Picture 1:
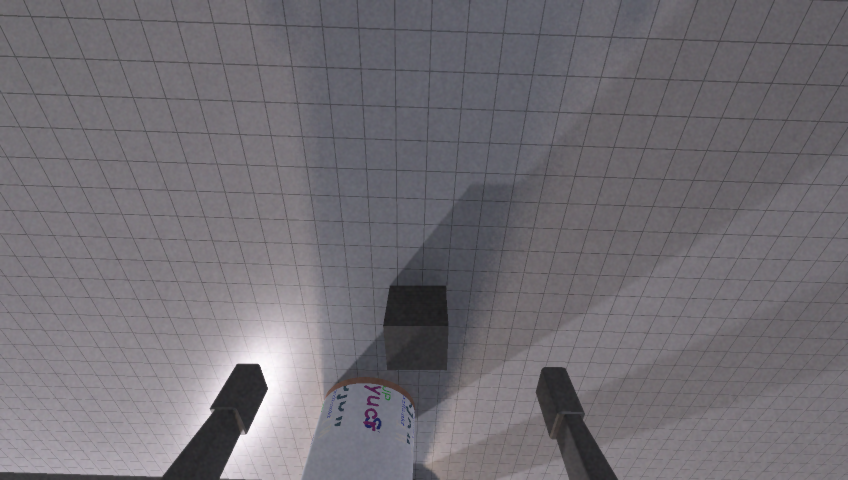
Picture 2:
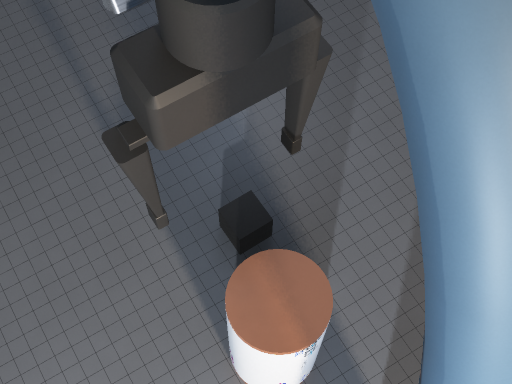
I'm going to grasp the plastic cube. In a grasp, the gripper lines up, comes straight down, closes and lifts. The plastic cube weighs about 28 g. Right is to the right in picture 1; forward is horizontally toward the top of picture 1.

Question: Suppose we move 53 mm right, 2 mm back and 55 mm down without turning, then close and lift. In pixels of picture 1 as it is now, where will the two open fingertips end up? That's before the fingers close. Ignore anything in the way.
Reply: (406, 294) and (608, 296)

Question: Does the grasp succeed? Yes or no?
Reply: No

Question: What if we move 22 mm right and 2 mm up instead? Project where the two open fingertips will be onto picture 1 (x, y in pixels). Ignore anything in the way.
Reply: (317, 381) and (595, 385)

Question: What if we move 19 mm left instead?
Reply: (217, 376) and (489, 379)

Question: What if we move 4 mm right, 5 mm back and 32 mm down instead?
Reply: (303, 327) and (525, 329)

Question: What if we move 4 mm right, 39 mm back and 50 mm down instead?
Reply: (324, 348) and (509, 350)
